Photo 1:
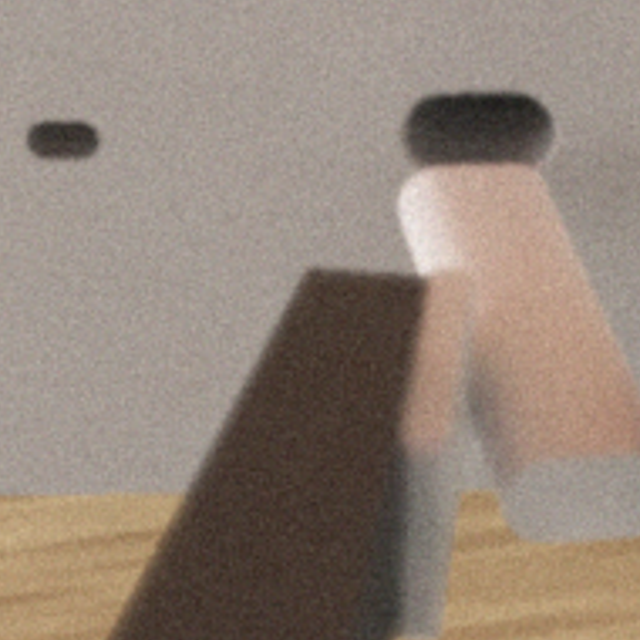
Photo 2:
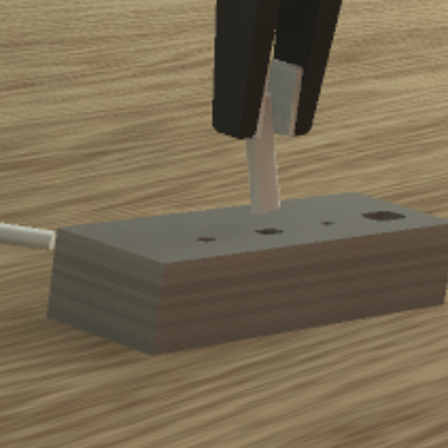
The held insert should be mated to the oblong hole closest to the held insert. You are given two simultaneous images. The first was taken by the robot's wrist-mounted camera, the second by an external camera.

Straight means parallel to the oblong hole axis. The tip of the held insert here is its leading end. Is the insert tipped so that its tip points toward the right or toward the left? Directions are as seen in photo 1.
Its tip points toward the left.

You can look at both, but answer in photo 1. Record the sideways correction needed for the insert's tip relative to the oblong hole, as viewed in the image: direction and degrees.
Right, 14°

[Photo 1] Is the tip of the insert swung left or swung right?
It's swung left.

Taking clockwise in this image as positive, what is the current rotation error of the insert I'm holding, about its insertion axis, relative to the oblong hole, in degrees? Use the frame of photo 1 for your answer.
+5°

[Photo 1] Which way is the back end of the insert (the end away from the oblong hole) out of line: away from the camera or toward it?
Away from the camera

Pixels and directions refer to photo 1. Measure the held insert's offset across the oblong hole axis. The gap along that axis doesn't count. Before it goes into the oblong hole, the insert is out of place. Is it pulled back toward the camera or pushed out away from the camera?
Pushed out
